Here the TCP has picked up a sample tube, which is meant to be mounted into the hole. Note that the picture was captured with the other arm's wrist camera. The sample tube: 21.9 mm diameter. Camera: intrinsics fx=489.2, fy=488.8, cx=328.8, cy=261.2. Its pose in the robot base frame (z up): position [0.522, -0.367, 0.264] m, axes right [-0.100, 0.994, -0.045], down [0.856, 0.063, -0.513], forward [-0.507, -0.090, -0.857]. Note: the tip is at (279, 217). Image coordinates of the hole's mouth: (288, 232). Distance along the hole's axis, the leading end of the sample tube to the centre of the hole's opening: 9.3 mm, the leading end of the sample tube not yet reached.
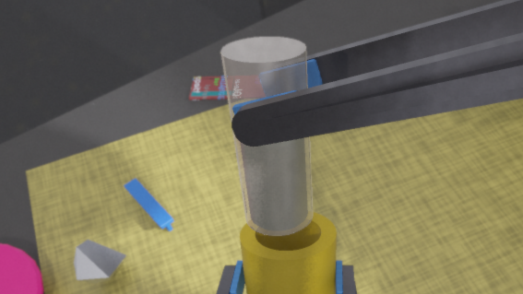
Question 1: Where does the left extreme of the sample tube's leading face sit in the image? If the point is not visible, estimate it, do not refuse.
(249, 220)
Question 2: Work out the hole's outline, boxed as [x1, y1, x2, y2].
[255, 216, 321, 250]
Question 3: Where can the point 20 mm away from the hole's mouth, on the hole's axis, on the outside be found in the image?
(285, 179)
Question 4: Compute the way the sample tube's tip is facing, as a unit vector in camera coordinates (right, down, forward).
[0.01, 0.77, 0.64]
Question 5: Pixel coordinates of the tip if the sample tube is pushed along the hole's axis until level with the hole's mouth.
(281, 241)
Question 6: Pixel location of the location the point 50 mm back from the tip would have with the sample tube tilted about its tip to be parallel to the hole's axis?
(268, 55)
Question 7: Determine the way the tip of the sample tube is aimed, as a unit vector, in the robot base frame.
[0.33, 0.00, -0.94]
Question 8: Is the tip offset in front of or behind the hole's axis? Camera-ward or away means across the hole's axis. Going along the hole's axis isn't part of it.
in front
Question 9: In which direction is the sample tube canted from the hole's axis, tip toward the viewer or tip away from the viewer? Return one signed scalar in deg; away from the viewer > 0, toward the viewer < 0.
5
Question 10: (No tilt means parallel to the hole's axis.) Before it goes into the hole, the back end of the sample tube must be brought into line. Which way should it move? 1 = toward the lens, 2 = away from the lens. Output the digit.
2
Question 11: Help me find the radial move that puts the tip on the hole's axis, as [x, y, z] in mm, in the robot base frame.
[-5.6, 1.3, -2.5]
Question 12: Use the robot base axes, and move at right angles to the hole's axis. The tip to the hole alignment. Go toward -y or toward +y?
+y
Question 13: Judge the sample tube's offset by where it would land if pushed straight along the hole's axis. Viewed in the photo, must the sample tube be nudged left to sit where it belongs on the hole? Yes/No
No
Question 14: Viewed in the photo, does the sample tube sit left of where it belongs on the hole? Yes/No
Yes
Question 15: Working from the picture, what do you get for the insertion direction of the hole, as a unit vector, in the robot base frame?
[0.41, 0.00, -0.91]
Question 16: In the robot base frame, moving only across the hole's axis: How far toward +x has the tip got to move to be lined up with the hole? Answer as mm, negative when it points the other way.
-6
